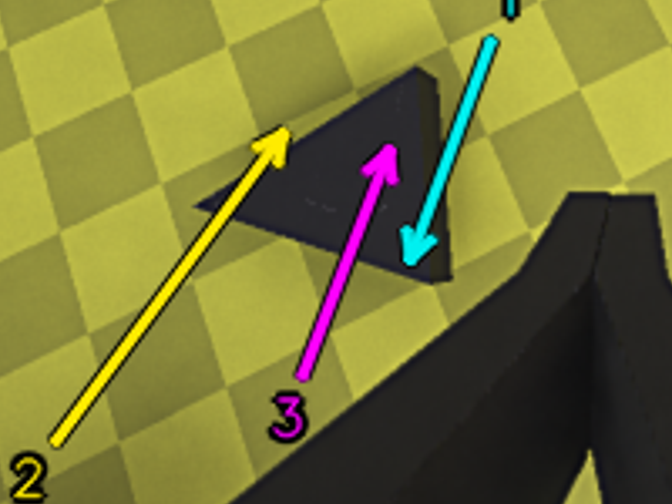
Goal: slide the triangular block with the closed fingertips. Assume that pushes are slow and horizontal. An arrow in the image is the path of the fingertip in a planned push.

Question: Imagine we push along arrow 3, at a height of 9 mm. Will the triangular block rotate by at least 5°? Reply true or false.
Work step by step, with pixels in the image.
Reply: The push goes from (302, 376) to (389, 150).
In the image, it goes mostly up.
The center of mass is at (361, 185).
The push's line passes right of the center of mass.
Pushing up, right of the center of mass, turns it counterclockwise.
Answer: true
